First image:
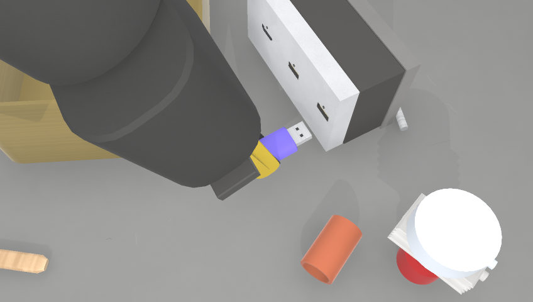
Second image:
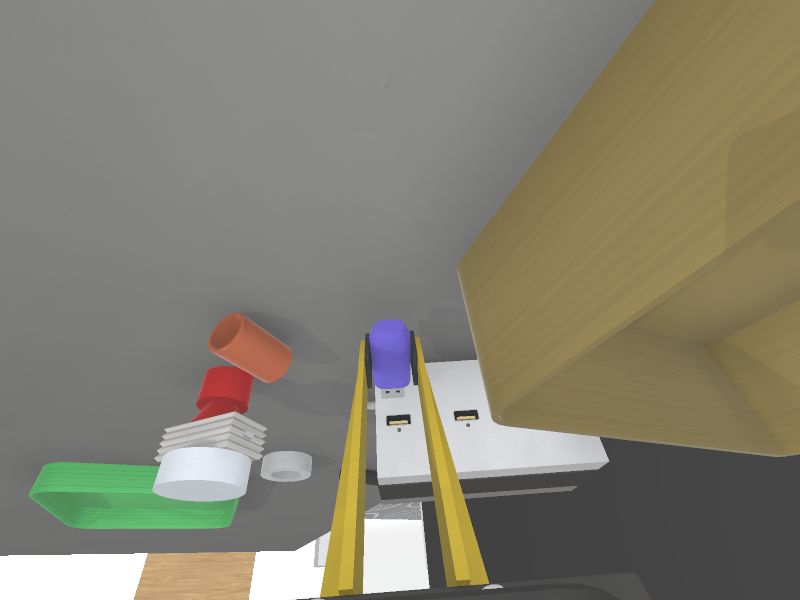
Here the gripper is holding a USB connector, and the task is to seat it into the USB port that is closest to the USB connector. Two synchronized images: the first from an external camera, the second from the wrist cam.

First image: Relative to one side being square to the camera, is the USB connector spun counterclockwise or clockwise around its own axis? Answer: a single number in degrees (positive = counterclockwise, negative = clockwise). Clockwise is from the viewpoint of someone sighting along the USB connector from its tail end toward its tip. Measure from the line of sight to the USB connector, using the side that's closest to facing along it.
24

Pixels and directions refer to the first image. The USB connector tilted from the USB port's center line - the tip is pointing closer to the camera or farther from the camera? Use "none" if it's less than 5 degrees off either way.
Closer

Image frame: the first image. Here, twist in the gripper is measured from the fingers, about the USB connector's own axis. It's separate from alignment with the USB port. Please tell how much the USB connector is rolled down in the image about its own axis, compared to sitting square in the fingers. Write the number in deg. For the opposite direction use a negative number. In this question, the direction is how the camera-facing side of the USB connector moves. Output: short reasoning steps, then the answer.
Across its tip, its midline runs from (302, 122) to (312, 136)
Square in the fingers, that would run from (302, 122) to (312, 136)
So it's rolled about 0°
Answer: 0

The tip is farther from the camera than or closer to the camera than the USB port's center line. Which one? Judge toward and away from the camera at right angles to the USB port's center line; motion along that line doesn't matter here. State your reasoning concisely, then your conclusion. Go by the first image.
The first image: tip at (307, 129), USB port at (322, 111)
The second image: tip at (392, 394), USB port at (398, 419)
Let g be the gap along the axis, d the offset away from the first image's camera, and s the offset downward in the first image
s ≈ 5.9 mm
In the first image it looks 13.4 mm out along the axis: 0.93 g + 0.37 d = 13.4
In the second image it looks 12.7 mm out along the axis: 0.37 g + 0.85 d + 0.37 s = 12.7
Solving: g = 11.5 mm, d = 7.4 mm
Answer: Farther

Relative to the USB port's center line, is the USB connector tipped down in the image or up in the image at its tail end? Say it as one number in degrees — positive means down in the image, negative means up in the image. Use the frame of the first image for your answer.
3

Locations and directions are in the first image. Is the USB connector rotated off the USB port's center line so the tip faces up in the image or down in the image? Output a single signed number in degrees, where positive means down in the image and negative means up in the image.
-3

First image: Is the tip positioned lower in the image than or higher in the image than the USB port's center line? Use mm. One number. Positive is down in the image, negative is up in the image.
5.9

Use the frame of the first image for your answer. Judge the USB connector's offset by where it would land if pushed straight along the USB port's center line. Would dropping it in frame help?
No
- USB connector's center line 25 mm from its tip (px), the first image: (272, 148)
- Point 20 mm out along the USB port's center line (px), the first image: (295, 124)
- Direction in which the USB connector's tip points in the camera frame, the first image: [0.87, -0.48, 0.11]
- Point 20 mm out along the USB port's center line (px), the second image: (397, 403)
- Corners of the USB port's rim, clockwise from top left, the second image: (386, 415), (410, 414), (410, 423), (386, 425)
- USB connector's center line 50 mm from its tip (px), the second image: (389, 327)
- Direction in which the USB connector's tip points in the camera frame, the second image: [0.02, 0.75, 0.66]
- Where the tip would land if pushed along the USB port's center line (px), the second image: (393, 403)
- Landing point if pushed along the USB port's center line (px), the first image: (322, 122)
